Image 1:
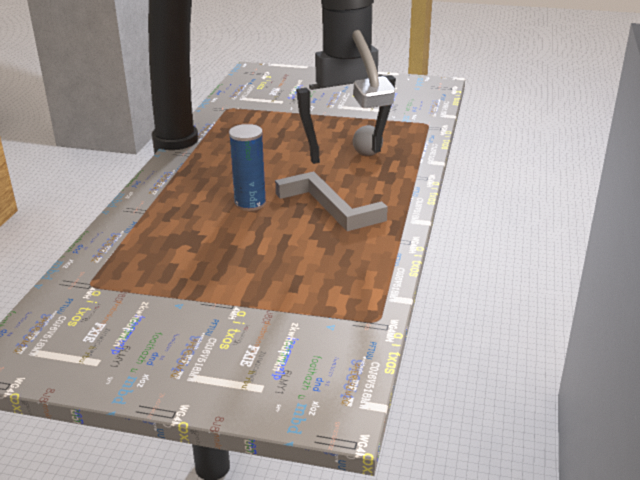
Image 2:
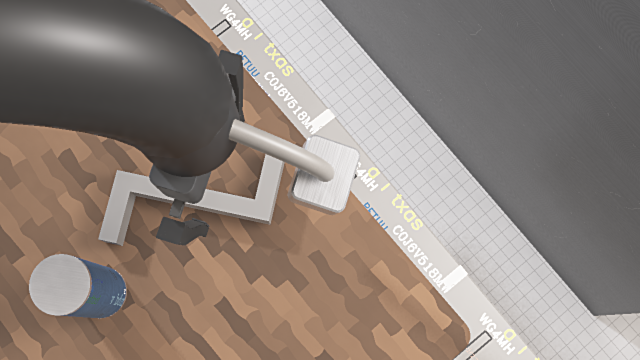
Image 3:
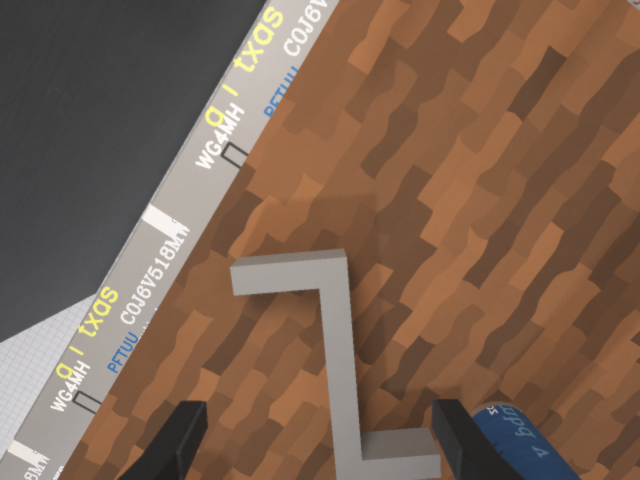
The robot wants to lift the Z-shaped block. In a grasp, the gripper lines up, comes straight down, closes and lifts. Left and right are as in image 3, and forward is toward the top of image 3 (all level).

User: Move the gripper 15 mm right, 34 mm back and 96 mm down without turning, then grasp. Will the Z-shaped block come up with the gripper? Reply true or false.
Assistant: true
